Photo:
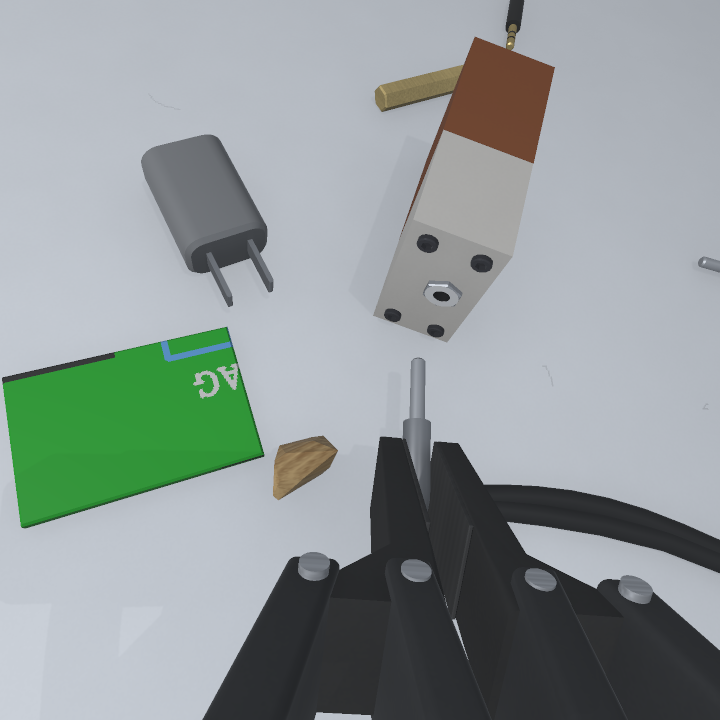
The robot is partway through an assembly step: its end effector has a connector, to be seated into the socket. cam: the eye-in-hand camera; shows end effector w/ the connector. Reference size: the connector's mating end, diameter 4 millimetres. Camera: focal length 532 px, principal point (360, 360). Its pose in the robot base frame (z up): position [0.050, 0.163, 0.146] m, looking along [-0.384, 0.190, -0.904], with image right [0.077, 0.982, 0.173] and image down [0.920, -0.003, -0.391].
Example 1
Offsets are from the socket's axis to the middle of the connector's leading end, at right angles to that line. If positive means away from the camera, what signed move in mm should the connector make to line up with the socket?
-8.5 mm
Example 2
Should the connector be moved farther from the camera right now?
No
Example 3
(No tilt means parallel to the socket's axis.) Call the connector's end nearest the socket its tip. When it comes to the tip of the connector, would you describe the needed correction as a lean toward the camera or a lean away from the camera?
Away
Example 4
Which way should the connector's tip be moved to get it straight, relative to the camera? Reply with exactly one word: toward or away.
away
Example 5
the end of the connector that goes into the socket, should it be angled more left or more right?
right
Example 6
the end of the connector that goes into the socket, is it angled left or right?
left
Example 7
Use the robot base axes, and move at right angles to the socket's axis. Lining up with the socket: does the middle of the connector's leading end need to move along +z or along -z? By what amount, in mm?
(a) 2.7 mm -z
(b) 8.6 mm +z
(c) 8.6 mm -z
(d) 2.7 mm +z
b
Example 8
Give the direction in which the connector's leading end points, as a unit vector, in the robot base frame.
[-0.99, 0.14, -0.01]
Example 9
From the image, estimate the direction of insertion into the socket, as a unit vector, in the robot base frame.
[-0.93, 0.37, 0.00]
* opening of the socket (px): (441, 296)
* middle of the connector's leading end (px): (418, 359)
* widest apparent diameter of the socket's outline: 17 px
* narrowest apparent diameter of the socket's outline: 10 px
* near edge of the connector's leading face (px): (418, 357)
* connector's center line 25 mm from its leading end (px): (416, 448)
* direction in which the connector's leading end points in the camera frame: [0.06, -0.91, 0.41]
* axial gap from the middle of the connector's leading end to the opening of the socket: 16.3 mm
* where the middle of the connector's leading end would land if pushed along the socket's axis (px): (432, 311)
